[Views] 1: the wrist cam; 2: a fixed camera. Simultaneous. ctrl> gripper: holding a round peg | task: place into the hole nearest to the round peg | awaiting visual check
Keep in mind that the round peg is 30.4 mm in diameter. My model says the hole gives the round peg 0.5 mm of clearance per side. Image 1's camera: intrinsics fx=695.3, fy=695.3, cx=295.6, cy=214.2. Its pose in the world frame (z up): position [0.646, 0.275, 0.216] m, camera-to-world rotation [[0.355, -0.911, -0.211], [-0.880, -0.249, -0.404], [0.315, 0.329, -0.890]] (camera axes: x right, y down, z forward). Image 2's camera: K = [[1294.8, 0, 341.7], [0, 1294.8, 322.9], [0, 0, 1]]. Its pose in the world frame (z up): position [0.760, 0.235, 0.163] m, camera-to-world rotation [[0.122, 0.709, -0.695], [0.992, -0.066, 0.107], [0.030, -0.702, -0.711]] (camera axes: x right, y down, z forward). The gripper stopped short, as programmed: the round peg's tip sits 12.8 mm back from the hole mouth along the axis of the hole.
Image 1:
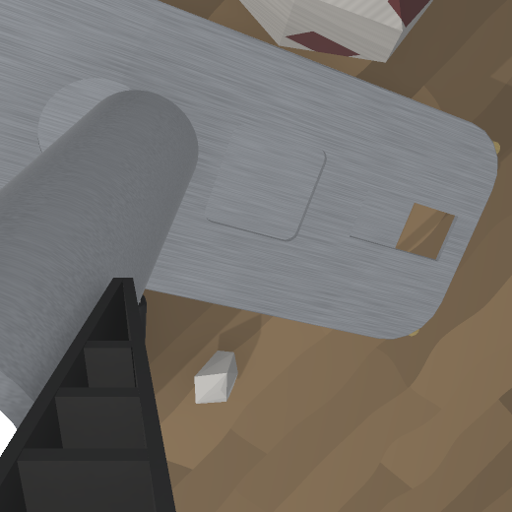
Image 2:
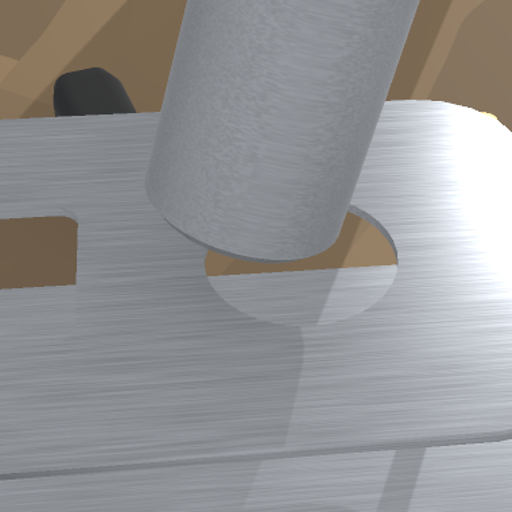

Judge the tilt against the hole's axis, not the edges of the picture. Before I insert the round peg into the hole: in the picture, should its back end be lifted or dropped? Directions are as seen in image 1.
Lifted
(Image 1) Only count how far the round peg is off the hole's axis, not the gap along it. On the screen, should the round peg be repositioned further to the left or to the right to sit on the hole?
It should be repositioned further to the left.
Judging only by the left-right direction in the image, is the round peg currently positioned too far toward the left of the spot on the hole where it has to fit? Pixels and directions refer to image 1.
No
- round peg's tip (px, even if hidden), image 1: (141, 145)
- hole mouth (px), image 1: (98, 135)
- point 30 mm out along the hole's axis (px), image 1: (106, 164)
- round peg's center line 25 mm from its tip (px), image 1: (119, 176)
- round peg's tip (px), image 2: (240, 213)
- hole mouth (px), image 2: (301, 257)
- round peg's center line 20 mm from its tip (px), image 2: (274, 96)
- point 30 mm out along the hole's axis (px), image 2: (302, 104)
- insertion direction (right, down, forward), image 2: [-0.03, 0.70, 0.71]
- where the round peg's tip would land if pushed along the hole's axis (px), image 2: (242, 274)
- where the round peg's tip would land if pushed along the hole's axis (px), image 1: (136, 134)
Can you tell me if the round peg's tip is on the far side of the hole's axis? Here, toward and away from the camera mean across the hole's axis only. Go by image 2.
no
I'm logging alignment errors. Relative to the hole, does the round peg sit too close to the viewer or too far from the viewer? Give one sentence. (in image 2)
It sits too close to the viewer.
